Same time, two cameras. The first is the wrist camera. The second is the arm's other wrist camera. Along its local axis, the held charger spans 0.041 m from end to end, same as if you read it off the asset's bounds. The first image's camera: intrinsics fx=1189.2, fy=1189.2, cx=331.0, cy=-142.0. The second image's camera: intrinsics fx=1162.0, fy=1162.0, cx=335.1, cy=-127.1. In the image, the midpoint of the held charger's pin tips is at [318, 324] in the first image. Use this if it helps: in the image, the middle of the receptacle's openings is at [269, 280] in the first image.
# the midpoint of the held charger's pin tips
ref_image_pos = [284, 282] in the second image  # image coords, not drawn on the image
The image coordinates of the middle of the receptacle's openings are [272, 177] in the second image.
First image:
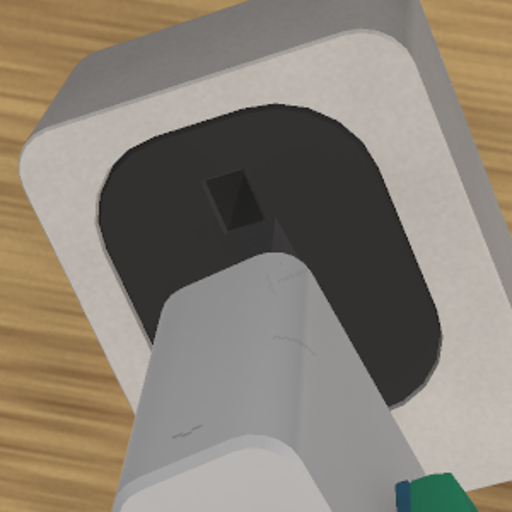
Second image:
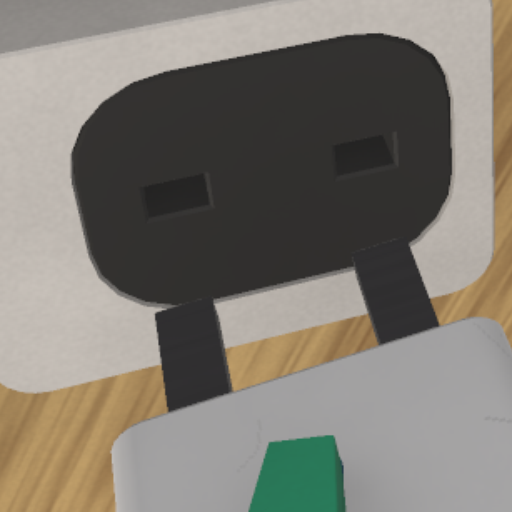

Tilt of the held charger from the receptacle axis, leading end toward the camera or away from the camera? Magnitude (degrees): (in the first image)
away, 2°
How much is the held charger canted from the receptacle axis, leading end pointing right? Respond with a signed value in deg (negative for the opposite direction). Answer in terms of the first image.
-3
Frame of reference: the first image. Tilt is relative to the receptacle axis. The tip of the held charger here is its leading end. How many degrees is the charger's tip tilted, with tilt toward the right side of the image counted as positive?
-3°
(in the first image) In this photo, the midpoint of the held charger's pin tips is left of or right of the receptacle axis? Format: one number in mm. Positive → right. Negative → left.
6.4
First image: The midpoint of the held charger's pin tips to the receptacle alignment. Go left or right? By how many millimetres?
left, 6.4 mm
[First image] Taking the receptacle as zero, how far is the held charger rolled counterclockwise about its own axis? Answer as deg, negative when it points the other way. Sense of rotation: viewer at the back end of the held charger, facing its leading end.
6
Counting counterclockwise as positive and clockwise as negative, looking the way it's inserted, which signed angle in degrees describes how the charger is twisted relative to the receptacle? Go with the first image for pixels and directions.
6°
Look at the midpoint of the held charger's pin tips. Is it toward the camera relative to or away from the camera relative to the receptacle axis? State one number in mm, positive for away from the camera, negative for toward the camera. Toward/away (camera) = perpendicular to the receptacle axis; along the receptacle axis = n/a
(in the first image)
-2.3
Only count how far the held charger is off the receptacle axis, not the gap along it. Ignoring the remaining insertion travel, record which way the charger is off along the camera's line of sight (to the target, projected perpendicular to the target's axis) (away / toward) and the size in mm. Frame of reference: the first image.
Toward, 2.3 mm
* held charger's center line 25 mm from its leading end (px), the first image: [310, 498]
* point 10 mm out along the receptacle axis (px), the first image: [257, 335]
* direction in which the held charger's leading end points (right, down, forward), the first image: [0.02, -0.25, 0.97]
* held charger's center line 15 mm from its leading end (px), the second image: [314, 402]
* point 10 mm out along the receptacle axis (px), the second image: [290, 239]
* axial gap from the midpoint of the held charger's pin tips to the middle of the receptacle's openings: 9.4 mm
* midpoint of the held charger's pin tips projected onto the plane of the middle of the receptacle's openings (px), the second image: [268, 222]
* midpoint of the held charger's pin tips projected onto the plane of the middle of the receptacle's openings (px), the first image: [325, 273]
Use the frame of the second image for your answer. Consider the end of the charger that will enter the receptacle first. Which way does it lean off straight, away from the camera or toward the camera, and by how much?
Toward the camera, 4°
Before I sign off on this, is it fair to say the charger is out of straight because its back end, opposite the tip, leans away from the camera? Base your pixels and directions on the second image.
Yes
